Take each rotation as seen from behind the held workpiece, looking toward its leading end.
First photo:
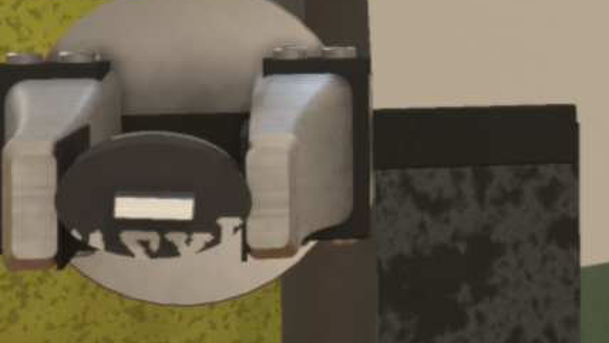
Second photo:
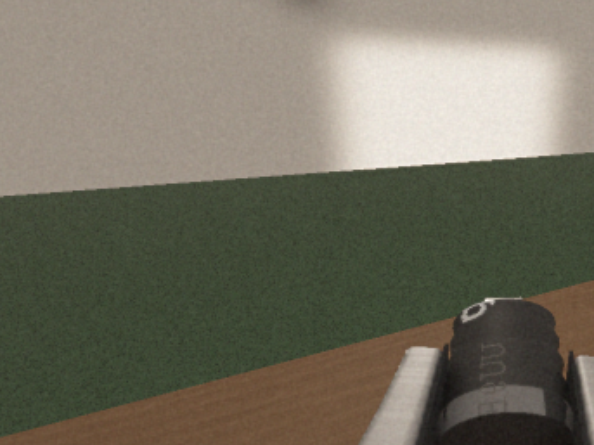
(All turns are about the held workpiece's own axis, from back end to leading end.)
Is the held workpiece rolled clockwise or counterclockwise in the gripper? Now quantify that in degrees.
Counterclockwise, 5°
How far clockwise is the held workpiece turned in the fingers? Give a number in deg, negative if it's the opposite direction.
-5
